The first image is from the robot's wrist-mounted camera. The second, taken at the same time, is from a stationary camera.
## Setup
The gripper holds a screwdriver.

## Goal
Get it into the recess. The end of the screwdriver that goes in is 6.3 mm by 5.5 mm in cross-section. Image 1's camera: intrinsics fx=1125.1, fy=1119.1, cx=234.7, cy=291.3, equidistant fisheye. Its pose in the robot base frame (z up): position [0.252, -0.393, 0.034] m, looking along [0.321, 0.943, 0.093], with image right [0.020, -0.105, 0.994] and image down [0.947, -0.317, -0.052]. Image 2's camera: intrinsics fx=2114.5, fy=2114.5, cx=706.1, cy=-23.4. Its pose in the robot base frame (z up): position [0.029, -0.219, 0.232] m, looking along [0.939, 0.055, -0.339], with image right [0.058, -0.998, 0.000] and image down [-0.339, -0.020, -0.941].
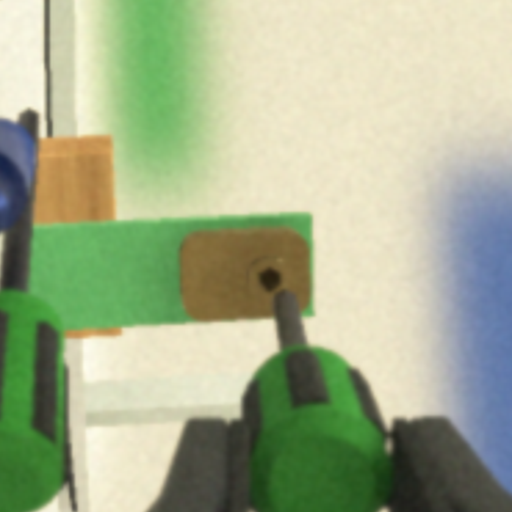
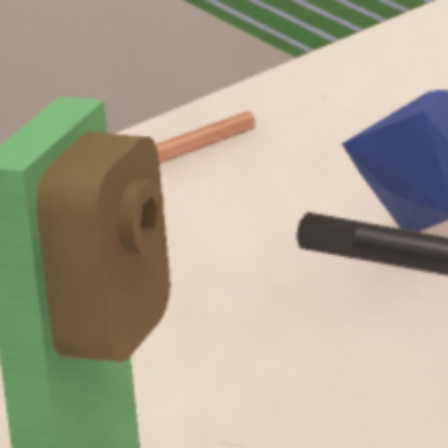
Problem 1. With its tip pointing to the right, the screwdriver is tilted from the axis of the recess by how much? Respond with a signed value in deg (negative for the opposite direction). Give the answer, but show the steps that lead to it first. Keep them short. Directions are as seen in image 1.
Tip at (284, 300)
50 mm back along its center line: (294, 350)
If it were straight, that would be at (319, 350)
The difference has a component of 24.6 px to the left
At about 4.81 px/mm, that's 24.6 / 4.81 = 5.1 mm
Its tail end leans asin(5.1 / 50) = 6° that way, so its tip points to the right
=> 6
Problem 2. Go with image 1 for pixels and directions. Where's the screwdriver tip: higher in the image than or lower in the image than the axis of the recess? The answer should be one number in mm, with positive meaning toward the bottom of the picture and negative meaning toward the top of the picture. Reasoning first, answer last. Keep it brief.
Tip at (284, 300), recess at (269, 279)
Gap along the axis ≈ 27.2 mm
Pushed straight in, it lands at (269, 279)
Its miss has a component of 0.1 px toward the top of the picture
Scale that way ≈ 3.6 px/mm
Offset = 0.1 / 3.6 = 0.0 mm
=> 0.0
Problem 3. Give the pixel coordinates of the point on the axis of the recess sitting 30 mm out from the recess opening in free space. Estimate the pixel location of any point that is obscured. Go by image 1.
(285, 302)
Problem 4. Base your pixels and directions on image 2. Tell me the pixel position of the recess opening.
(149, 216)
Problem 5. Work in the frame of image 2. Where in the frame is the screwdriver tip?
(301, 229)
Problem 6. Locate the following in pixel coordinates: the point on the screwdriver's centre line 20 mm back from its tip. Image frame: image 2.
(415, 250)
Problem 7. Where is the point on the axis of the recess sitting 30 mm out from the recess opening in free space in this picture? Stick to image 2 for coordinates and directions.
(317, 231)
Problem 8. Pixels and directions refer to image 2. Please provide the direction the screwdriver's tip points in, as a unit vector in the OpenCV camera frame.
[-0.98, -0.16, 0.14]
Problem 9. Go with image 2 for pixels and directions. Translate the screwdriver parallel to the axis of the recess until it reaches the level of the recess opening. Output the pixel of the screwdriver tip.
(148, 216)
